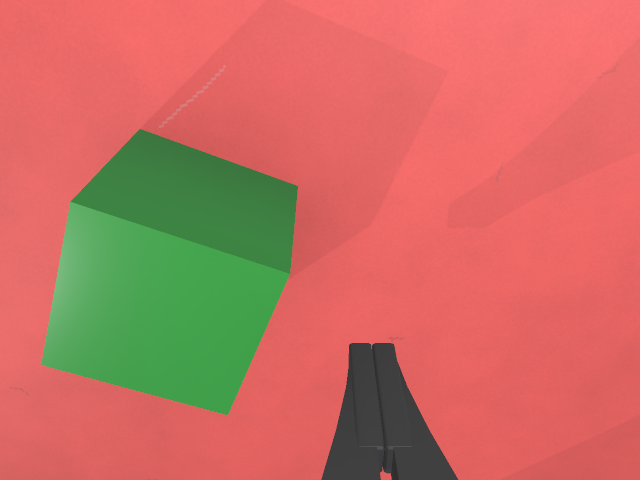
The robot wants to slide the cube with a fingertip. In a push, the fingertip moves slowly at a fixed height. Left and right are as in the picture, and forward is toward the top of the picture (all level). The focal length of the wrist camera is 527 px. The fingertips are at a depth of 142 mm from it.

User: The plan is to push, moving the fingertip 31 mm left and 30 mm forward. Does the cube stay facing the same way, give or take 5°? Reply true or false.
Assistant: false

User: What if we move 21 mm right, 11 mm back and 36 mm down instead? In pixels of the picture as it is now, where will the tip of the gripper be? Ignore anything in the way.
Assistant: (421, 307)

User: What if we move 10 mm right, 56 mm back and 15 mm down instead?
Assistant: (389, 447)

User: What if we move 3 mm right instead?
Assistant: (380, 354)
